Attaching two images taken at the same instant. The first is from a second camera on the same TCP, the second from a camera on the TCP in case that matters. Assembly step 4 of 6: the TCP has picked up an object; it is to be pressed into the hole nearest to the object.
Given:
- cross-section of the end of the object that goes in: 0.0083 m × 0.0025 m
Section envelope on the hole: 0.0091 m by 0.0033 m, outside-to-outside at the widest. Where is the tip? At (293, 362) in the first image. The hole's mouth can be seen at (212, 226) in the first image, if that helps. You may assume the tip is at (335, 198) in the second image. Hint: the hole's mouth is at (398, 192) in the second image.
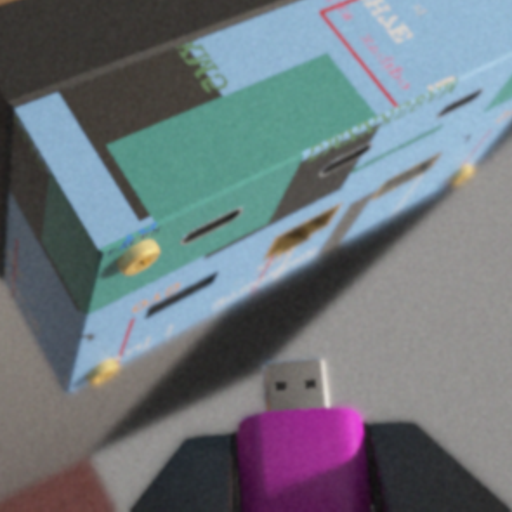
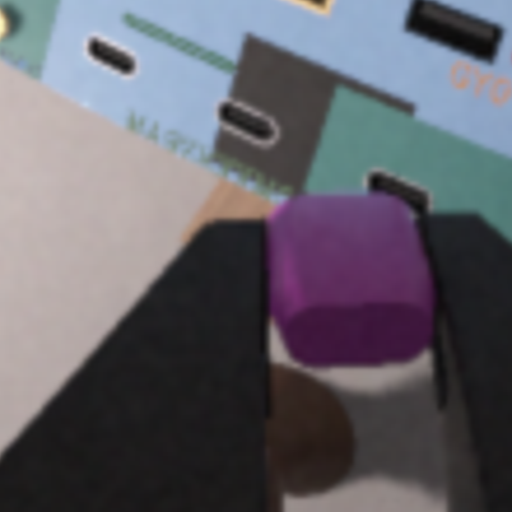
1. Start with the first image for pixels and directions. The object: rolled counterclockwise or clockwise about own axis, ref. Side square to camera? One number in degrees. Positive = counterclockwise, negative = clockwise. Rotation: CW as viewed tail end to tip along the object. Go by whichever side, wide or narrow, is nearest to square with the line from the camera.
-1

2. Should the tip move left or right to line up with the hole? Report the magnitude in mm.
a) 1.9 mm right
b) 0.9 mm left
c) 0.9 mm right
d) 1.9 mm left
c

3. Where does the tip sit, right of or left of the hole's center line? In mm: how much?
0.9 mm left

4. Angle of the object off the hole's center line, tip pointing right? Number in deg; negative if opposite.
28

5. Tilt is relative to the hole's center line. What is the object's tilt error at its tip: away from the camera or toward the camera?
The tip is off by 14° away from the camera.

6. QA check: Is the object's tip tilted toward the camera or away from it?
The tip is tilted 14° away from the camera.

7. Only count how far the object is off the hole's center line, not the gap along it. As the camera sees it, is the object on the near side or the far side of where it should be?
the far side

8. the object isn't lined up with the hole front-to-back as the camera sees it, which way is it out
back, away from the camera

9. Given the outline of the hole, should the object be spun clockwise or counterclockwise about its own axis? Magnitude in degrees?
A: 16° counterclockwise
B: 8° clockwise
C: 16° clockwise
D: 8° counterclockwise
C
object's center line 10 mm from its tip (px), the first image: (300, 443)
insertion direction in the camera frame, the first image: [-0.54, -0.75, 0.39]
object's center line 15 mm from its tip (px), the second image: (345, 262)
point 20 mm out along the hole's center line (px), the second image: (330, 235)
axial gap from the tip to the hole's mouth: 19.6 mm
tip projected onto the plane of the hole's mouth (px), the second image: (402, 160)
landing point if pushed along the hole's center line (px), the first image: (211, 237)

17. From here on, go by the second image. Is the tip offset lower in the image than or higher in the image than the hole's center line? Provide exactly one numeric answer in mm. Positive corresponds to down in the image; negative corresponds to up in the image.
-4.2
